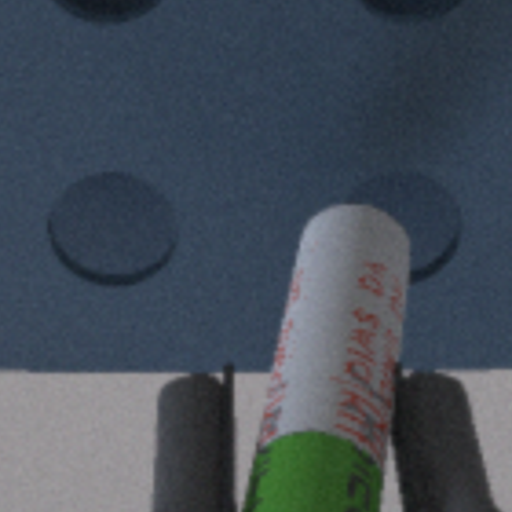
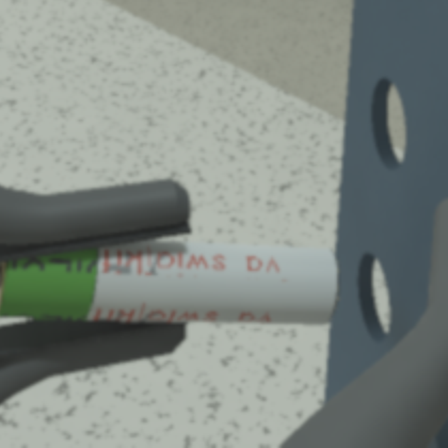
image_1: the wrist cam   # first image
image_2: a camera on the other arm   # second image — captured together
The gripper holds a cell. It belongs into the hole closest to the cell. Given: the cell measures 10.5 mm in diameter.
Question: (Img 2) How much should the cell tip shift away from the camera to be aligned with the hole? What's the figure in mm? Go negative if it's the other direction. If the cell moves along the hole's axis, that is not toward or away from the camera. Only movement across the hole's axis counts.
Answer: 4.9
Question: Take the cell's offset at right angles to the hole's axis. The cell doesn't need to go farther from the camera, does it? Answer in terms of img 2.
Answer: Yes, it does.
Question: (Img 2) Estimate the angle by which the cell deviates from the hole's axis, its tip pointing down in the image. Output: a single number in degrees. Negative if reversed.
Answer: 11.2
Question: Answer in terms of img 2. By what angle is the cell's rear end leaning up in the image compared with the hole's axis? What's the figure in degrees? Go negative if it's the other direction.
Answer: 11.2
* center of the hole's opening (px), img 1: (398, 230)
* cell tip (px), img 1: (355, 247)
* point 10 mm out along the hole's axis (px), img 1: (409, 279)
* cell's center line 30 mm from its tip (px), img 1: (320, 457)
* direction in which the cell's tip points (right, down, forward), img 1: [0.17, -0.45, 0.88]
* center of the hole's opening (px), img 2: (372, 297)
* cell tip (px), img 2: (328, 286)
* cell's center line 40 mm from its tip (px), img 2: (33, 276)
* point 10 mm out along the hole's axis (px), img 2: (308, 309)
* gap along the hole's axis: 8.0 mm
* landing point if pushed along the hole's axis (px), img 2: (381, 277)
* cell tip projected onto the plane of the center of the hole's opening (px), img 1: (349, 208)
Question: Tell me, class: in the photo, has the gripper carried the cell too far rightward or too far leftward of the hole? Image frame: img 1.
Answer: It has carried it too far leftward.
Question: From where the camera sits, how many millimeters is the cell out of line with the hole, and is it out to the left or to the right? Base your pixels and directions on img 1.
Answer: 4.4 mm, to the left
